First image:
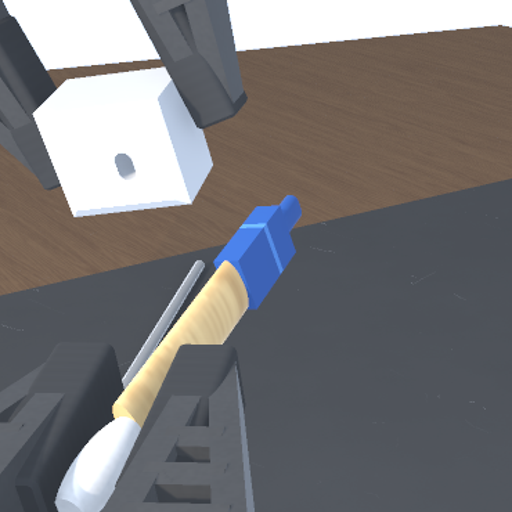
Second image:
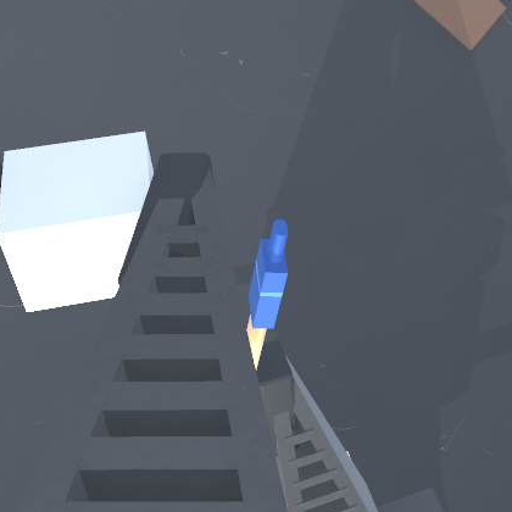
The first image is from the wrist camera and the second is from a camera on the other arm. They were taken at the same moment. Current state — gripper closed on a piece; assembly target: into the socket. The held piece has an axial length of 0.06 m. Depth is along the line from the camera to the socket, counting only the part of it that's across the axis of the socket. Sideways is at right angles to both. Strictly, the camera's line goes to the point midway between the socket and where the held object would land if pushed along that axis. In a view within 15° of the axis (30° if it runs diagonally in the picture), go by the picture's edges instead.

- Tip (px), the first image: (293, 206)
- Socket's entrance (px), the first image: (125, 166)
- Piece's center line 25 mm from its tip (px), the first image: (219, 307)
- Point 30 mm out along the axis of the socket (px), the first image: (51, 268)
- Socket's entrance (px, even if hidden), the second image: (115, 260)
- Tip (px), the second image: (280, 227)
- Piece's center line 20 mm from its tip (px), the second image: (261, 310)
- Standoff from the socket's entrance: 5 mm
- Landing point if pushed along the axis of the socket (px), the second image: (278, 202)
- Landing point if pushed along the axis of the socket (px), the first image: (299, 190)
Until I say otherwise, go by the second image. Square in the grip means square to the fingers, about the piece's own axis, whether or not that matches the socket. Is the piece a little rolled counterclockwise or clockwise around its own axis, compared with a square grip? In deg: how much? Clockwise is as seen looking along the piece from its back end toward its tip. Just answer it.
11° counterclockwise
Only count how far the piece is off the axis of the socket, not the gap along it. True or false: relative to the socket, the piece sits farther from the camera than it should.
True
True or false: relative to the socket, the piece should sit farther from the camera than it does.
False
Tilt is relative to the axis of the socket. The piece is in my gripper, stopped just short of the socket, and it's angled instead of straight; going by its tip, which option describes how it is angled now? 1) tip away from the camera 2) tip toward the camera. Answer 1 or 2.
2
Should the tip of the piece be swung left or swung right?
It should be swung left.
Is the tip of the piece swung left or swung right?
It's swung right.
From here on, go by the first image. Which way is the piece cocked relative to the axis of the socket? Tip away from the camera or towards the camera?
Towards
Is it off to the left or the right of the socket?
right
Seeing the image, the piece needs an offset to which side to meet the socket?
The left
